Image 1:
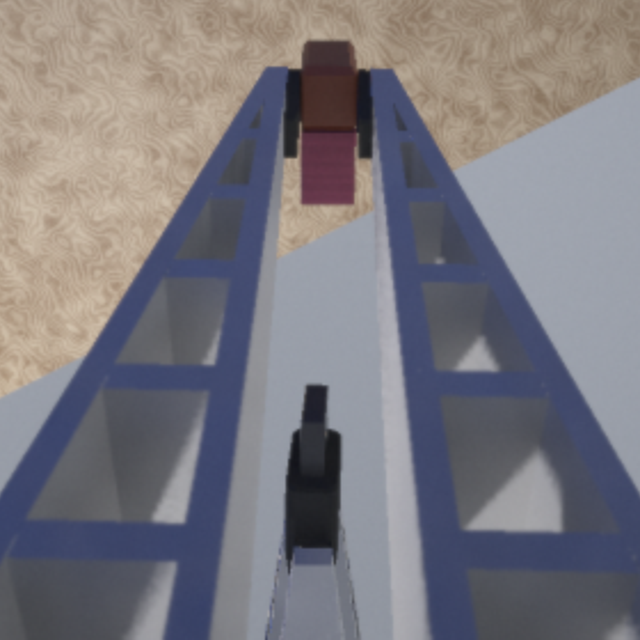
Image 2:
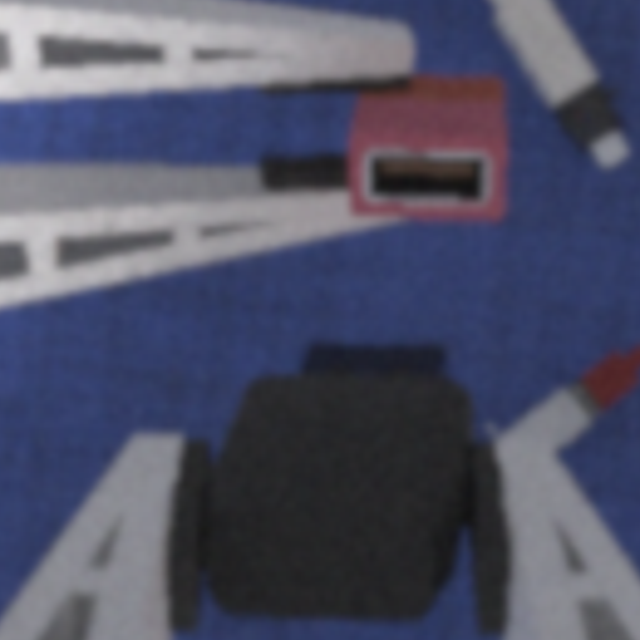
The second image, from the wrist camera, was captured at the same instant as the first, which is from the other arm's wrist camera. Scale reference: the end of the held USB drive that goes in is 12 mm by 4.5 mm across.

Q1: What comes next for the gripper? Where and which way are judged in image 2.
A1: Tilt the held USB drive's back end 4.5° right, pivoting on its tip. Twist it 3.5° clockwise, as seen from its back end. Shift the held USB drive 3 mm right and 2 mm closer to the camera. Then slide it straight in.
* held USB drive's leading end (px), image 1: [315, 402]
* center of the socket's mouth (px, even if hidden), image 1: [327, 183]
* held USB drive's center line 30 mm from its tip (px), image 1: [313, 534]
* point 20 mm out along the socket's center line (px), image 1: [325, 282]
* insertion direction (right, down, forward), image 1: [0.01, -0.94, -0.34]
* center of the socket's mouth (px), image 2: [427, 177]
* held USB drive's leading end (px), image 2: [378, 366]
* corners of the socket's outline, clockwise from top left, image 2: [369, 154], [486, 157], [484, 201], [368, 197]
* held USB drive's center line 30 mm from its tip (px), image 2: [326, 540]
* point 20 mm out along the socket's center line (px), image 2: [422, 246]
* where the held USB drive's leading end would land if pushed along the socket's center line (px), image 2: [396, 192]
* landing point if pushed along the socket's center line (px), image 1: [317, 191]
